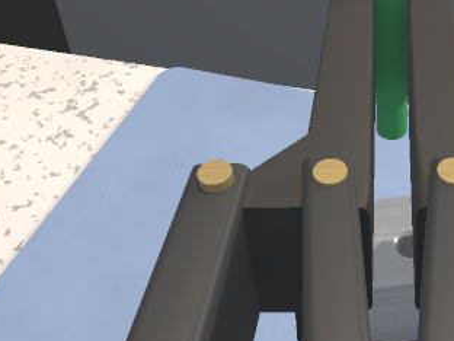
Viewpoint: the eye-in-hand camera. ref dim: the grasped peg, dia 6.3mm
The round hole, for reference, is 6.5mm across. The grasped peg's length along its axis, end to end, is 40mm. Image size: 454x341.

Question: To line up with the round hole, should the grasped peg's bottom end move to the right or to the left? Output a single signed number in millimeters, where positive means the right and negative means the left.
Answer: 3.9

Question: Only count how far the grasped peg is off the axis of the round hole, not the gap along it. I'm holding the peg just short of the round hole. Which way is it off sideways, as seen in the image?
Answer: Left.

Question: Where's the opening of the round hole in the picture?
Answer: (410, 244)

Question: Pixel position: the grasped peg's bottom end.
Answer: (391, 132)

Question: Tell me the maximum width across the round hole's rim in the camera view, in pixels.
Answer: 29 px

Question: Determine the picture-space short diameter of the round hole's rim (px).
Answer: 23 px

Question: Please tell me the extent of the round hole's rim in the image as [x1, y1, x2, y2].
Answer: [395, 233, 424, 255]

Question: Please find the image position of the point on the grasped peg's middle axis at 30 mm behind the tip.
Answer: (390, 10)

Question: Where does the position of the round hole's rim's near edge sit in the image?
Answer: (410, 255)

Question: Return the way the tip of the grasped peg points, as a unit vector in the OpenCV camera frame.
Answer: [0.02, 0.80, 0.60]

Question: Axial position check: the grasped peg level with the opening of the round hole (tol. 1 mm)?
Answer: no

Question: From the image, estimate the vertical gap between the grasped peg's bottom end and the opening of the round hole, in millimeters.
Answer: 34.6 mm

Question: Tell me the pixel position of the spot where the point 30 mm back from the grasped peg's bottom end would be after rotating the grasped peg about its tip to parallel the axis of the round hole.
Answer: (390, 10)

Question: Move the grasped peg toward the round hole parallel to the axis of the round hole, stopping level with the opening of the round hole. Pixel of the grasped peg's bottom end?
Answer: (393, 244)
